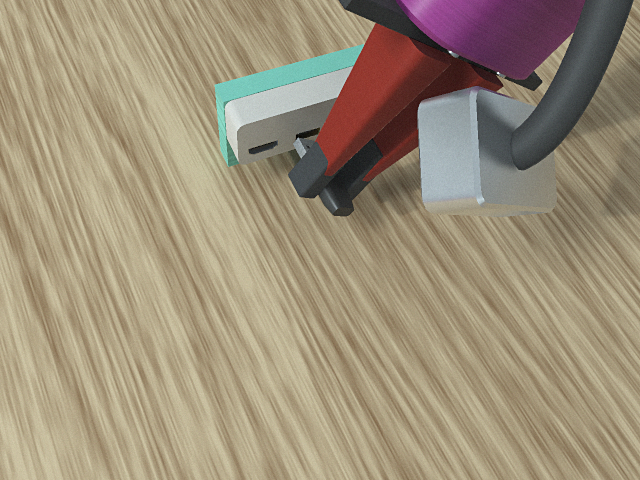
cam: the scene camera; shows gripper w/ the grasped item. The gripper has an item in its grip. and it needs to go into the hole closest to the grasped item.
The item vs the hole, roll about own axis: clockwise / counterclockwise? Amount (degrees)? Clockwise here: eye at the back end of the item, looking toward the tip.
35.3° clockwise

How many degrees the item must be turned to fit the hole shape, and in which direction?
35.3° counterclockwise

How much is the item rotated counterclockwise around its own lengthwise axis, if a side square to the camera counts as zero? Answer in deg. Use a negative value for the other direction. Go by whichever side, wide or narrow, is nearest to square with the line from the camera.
33.6

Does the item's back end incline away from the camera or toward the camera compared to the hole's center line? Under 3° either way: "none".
none
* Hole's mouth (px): [307, 134]
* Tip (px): [304, 142]
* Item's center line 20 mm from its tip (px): [322, 174]
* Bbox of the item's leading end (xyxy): [292, 137, 316, 147]
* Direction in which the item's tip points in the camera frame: [-0.42, -0.80, 0.43]
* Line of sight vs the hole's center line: 55.5°
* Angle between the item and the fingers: 90.1°
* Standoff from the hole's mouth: 3.5 mm
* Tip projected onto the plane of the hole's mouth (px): [301, 136]
